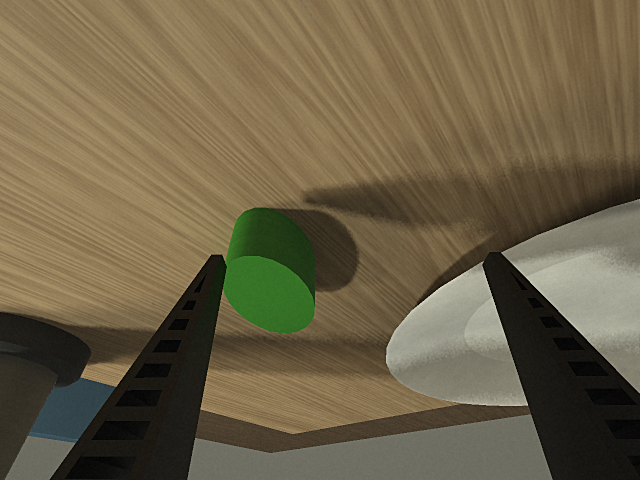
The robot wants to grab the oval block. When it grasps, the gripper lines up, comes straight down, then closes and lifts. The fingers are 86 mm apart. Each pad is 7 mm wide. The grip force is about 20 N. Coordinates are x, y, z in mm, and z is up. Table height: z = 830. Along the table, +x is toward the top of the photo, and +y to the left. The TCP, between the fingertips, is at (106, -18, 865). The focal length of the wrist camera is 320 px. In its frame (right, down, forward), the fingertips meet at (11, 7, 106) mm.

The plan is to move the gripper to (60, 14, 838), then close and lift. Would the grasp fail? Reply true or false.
false

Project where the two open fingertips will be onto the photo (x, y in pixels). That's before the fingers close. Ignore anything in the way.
(191, 275) and (364, 274)

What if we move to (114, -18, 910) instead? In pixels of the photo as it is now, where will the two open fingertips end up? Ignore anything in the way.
(174, 400) and (572, 399)

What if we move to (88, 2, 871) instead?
(176, 305) and (415, 304)

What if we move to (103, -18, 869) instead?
(224, 278) and (485, 275)
